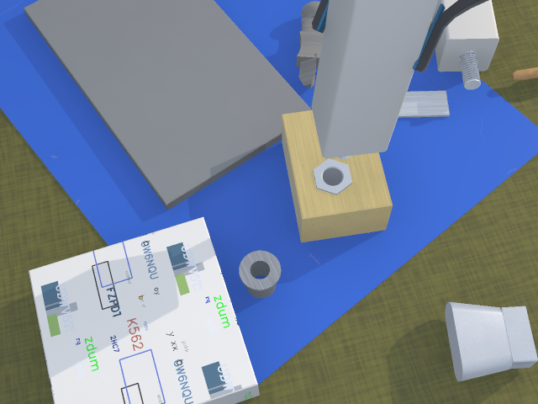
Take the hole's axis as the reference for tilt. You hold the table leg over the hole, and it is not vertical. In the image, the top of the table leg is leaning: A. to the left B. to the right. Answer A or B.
B
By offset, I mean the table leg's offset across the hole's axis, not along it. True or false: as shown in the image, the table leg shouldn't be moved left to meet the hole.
False
